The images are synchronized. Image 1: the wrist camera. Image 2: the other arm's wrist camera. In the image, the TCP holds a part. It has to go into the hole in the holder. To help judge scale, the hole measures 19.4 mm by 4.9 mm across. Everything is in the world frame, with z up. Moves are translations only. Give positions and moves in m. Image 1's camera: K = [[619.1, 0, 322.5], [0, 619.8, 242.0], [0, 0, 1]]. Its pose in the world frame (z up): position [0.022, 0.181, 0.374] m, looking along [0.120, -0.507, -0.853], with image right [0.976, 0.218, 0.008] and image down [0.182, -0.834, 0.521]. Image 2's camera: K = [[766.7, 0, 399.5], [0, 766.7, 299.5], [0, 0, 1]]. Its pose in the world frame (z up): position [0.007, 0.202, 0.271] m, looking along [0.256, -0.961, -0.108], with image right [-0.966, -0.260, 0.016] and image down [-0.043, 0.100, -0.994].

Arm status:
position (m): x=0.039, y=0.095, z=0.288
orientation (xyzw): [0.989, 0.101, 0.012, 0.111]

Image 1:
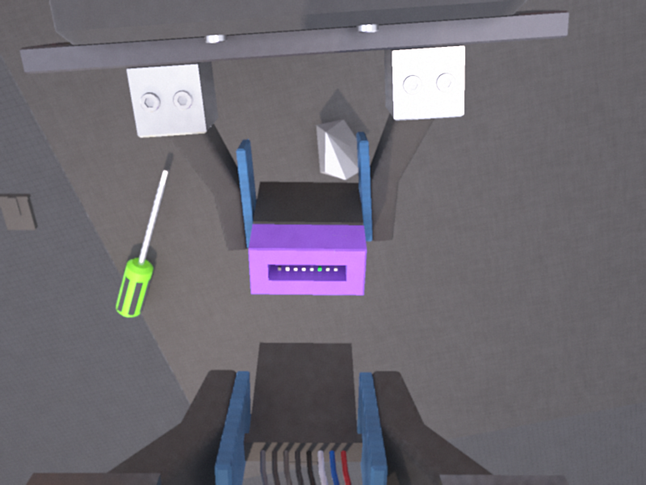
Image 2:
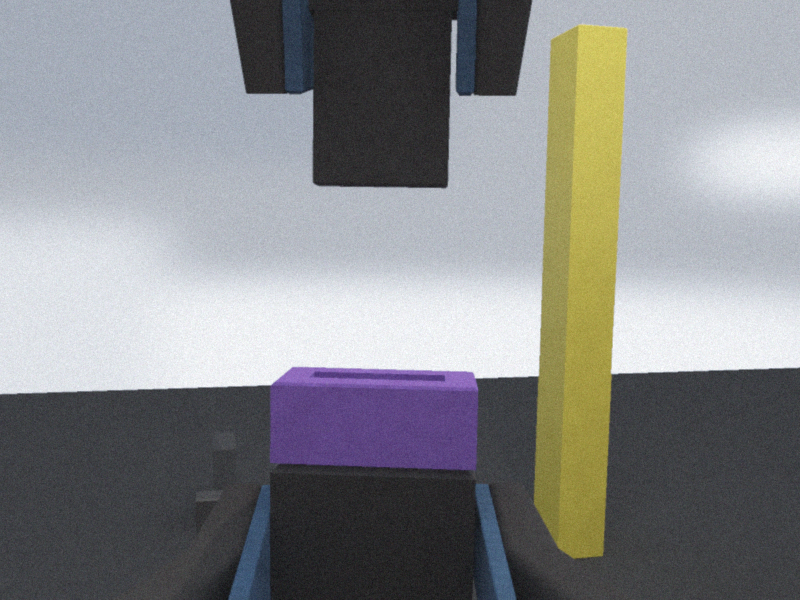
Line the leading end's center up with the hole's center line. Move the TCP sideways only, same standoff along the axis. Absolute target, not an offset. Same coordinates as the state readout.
x=0.039, y=0.095, z=0.288

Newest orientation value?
[0.989, 0.101, 0.012, 0.111]

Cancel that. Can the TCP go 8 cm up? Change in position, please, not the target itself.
x=0.000, y=0.000, z=0.080
